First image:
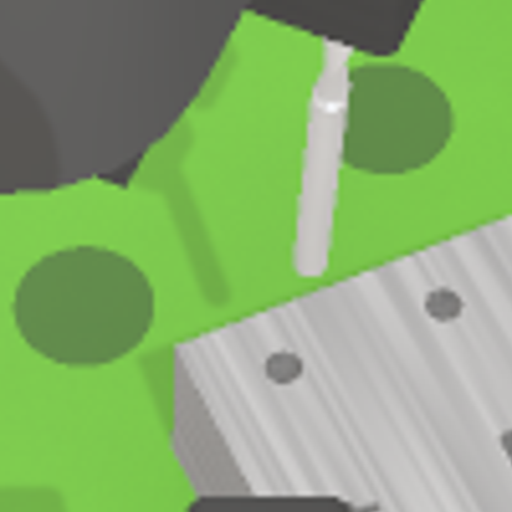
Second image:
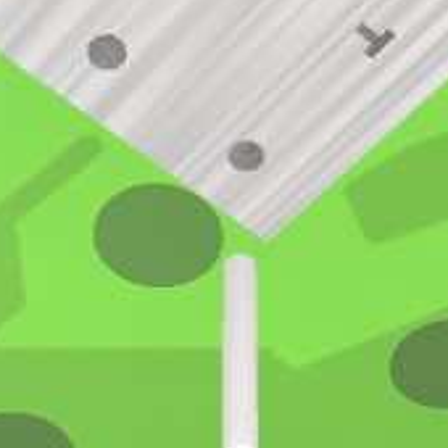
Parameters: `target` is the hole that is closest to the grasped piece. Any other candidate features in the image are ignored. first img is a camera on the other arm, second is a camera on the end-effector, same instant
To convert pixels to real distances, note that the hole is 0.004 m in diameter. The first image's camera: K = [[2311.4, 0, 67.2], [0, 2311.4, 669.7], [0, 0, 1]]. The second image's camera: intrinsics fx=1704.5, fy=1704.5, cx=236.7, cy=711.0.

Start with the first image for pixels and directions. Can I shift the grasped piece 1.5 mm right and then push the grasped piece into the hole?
Not yet. That move goes the wrong way. Shift the grasped piece 1.5 mm left. Then slide it straight in.
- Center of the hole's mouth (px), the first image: (283, 367)
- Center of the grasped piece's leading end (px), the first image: (309, 265)
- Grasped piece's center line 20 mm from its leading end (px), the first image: (324, 142)
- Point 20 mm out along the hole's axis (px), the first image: (294, 262)
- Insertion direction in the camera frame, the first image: [0.03, 0.41, 0.91]
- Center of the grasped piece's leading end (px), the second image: (239, 264)
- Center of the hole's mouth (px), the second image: (246, 156)
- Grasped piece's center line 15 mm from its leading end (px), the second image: (240, 367)
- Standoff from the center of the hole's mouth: 19.3 mm
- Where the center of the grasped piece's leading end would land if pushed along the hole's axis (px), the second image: (239, 145)
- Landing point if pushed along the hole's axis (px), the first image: (297, 366)

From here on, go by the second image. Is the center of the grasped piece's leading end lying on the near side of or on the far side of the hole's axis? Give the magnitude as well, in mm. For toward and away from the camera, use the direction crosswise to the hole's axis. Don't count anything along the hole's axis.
1.4 mm to the near side

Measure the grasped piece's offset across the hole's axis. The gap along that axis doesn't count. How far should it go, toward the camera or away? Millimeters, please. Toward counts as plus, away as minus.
-1.4 mm
